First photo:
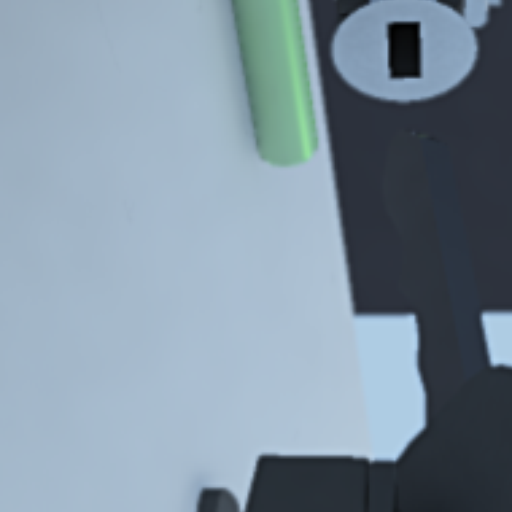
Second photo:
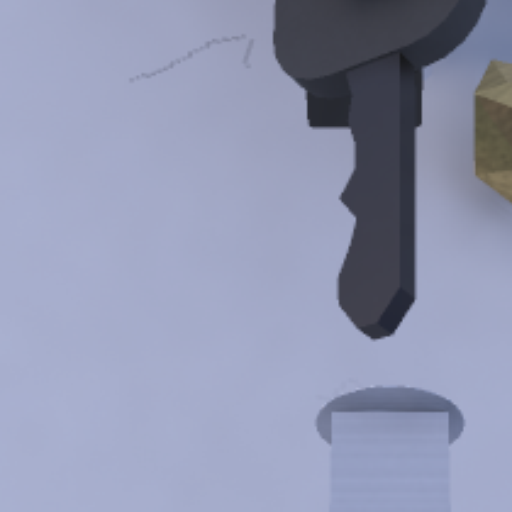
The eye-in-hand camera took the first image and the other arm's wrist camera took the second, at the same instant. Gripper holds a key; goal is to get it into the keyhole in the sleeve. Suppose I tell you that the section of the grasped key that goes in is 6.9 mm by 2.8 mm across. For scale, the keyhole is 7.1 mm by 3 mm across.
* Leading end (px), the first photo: (408, 140)
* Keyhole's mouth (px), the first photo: (404, 50)
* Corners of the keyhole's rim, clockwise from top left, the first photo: (386, 21), (420, 20), (422, 77), (389, 78)
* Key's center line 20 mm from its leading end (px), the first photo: (442, 324)
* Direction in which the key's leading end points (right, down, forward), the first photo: [-0.15, -0.78, 0.61]
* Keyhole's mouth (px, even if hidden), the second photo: (390, 424)
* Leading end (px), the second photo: (375, 331)
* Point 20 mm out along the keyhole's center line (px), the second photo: (390, 239)
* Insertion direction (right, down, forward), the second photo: [0.00, 0.86, -0.52]
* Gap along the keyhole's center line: 9.6 mm
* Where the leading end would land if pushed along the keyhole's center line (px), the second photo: (374, 423)
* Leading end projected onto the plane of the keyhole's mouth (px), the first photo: (406, 61)
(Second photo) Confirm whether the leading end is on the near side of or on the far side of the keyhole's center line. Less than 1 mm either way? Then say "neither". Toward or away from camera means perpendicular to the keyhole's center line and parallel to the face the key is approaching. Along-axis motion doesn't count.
neither
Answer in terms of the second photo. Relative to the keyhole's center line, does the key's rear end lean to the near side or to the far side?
Near side
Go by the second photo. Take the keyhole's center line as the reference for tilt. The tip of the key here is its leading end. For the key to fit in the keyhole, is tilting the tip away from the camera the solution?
No
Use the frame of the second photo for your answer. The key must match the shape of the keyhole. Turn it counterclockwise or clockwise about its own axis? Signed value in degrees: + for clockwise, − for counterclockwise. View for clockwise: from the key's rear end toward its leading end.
-31.4
